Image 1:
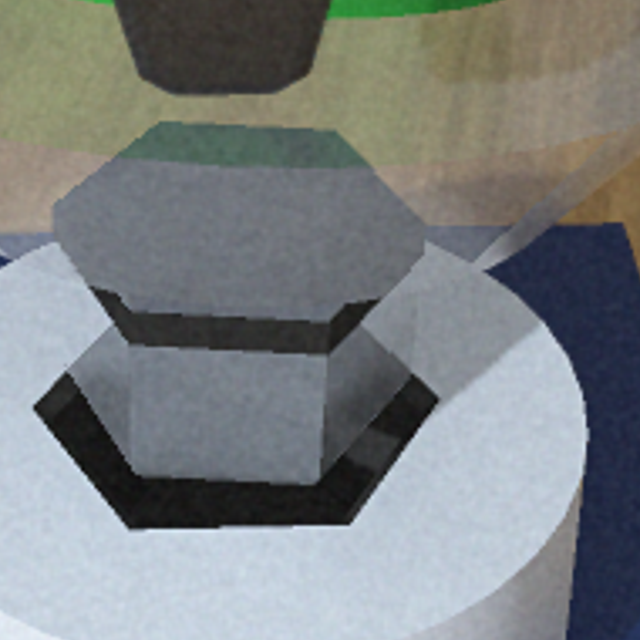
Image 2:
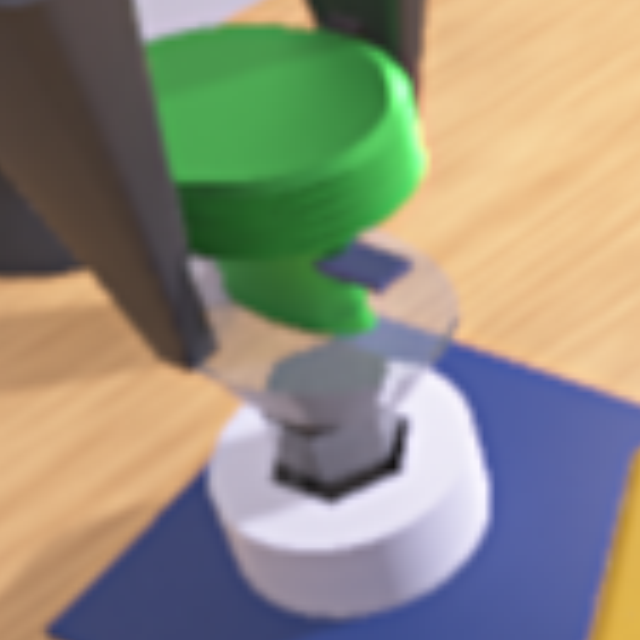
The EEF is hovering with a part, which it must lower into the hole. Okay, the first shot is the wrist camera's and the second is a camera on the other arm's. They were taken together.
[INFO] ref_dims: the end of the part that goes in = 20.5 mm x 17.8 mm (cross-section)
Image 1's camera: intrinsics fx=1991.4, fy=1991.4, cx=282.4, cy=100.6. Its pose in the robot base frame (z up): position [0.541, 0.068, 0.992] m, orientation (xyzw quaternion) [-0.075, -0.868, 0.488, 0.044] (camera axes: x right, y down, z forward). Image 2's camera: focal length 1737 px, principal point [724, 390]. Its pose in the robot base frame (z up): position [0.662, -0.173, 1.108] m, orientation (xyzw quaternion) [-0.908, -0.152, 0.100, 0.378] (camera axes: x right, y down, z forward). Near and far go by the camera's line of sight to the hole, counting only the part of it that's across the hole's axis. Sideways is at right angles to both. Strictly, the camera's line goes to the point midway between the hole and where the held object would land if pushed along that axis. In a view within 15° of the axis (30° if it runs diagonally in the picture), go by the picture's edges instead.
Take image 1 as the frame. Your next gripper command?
Turn the part 4° anticlockwise, as seen from its rear end. Then slide it straight in.
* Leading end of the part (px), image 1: [234, 378]
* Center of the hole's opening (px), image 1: [236, 403]
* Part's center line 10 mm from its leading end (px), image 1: [238, 241]
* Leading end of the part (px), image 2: [340, 438]
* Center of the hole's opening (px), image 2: [341, 449]
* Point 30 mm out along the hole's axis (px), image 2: [295, 305]
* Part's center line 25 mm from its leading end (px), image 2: [301, 314]
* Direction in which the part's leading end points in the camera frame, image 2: [0.08, 0.74, 0.67]
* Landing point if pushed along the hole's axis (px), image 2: [343, 448]
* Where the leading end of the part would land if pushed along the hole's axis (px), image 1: [234, 407]
